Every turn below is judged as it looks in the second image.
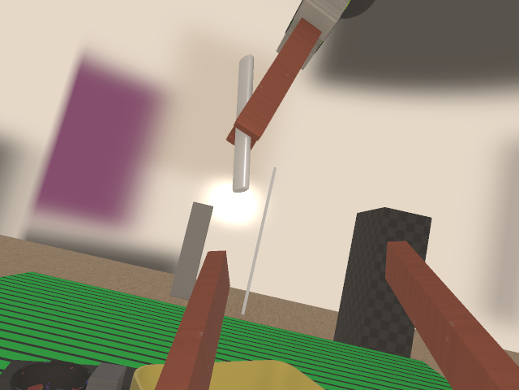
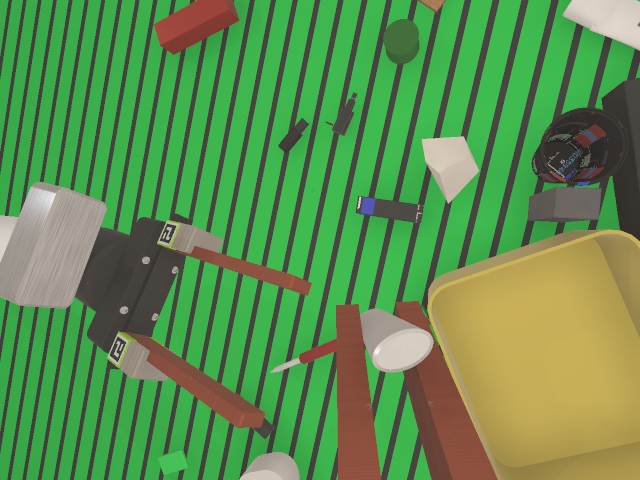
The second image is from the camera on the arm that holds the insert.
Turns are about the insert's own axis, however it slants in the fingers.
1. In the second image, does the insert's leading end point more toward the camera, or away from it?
away
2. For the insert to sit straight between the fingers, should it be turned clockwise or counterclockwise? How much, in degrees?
21° clockwise
